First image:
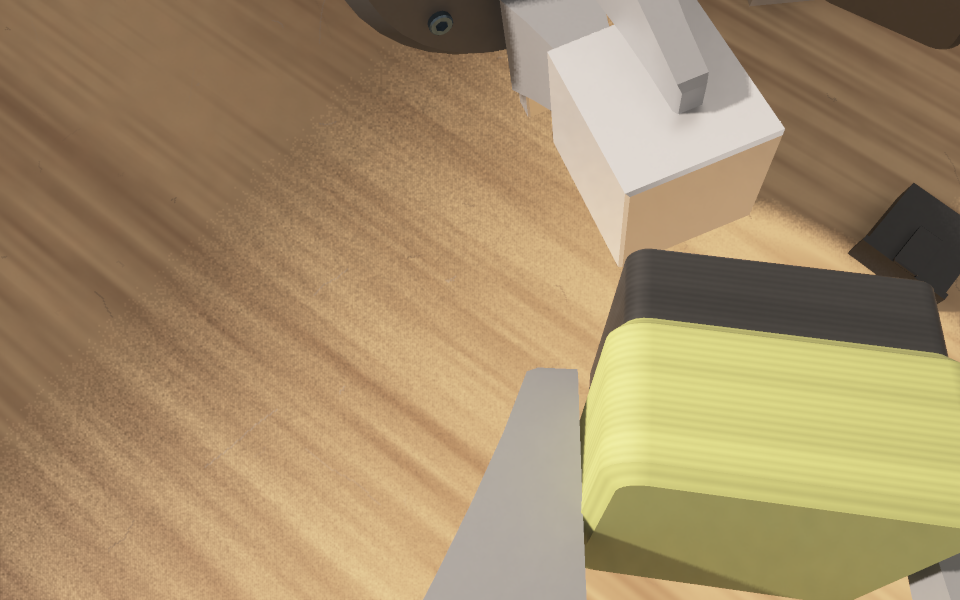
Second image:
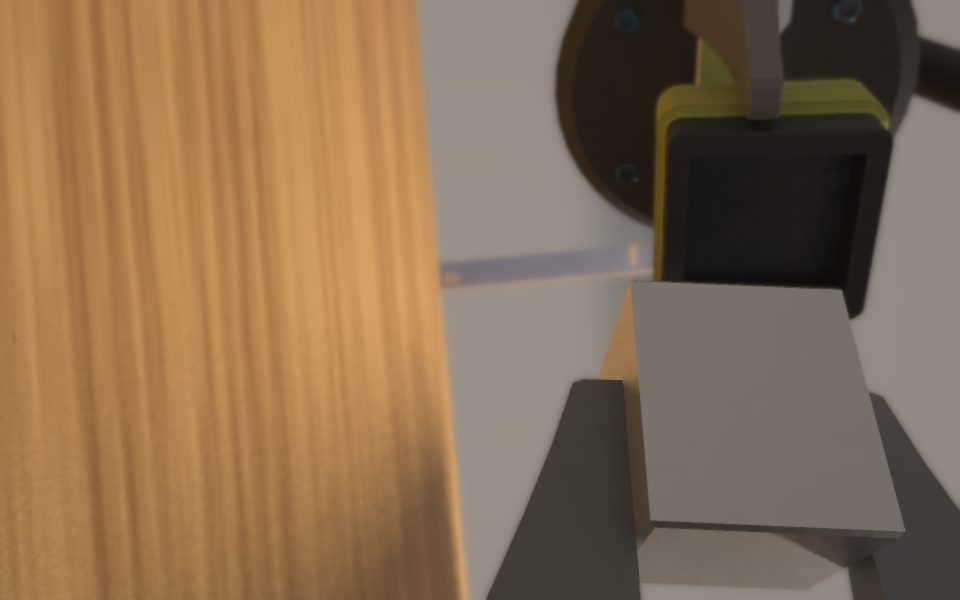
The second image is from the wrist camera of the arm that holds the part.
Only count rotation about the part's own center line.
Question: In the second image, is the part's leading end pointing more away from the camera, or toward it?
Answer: Away
